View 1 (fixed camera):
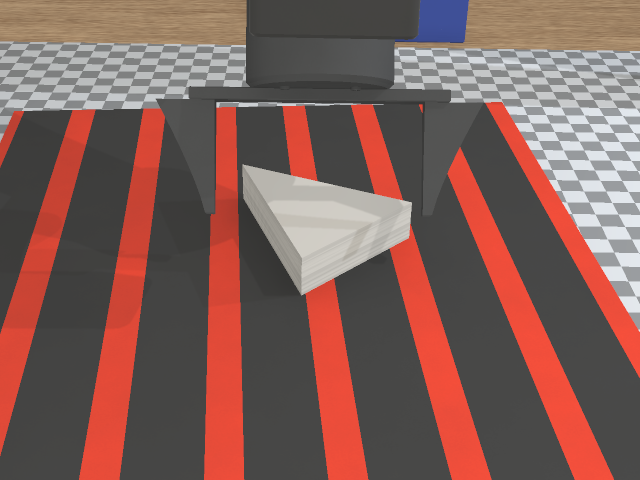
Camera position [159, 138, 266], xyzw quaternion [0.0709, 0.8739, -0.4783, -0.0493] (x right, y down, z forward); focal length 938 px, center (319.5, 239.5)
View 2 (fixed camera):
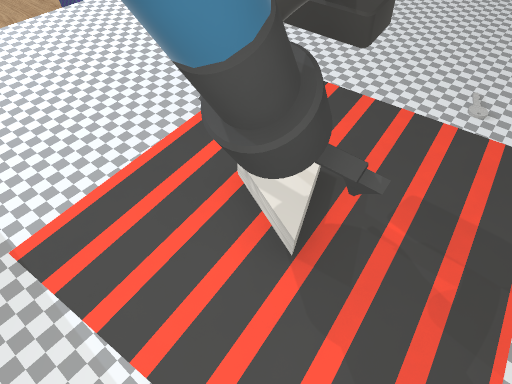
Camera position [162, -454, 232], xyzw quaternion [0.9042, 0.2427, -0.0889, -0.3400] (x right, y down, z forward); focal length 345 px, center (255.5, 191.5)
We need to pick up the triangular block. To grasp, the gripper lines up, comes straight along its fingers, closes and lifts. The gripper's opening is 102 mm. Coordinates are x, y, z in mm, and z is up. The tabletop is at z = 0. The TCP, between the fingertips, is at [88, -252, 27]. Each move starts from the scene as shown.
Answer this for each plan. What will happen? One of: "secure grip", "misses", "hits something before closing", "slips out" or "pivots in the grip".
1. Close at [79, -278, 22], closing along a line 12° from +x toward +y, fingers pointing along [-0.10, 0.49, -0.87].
slips out
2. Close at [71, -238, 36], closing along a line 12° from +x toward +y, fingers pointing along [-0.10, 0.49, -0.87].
misses
